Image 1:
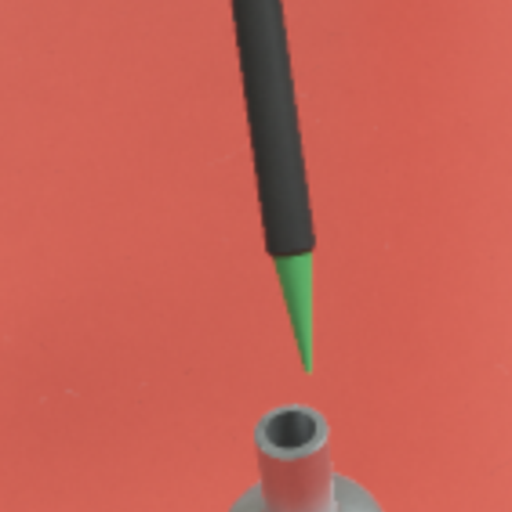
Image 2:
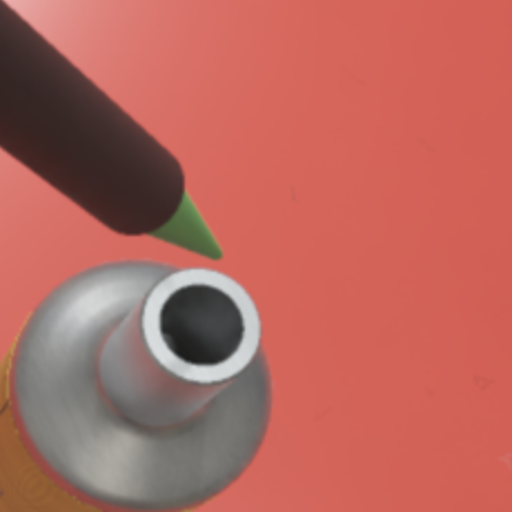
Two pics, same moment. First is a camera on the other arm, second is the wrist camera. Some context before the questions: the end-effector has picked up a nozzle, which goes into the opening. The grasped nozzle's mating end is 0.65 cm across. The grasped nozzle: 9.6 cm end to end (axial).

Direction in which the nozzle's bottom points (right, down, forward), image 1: [0.14, 0.99, 0.03]
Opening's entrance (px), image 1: (290, 429)
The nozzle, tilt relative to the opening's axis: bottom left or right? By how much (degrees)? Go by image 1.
2° right
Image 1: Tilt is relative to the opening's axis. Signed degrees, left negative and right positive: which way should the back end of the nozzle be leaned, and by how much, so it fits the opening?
+2°
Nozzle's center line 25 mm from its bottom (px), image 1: (287, 222)
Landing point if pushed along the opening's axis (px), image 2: (187, 286)
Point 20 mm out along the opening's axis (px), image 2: (258, 268)
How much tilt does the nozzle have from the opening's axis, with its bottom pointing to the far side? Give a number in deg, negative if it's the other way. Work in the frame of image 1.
-33
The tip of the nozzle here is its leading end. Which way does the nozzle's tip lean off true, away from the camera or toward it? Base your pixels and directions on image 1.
Toward
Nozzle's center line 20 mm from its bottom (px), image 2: (140, 191)
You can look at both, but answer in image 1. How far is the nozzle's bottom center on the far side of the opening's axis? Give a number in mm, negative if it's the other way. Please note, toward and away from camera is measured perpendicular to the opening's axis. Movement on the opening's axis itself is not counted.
1
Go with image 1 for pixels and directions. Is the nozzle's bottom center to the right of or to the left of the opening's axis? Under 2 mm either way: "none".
Right
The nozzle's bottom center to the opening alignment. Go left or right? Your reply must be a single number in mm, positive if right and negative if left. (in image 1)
-4
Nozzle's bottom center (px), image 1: (308, 373)
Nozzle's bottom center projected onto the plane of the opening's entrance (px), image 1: (313, 420)
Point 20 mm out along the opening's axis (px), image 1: (280, 341)
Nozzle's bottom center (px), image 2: (216, 254)
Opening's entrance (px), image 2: (201, 324)
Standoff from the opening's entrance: 11 mm
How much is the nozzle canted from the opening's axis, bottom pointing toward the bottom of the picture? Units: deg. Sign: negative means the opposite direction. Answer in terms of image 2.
1
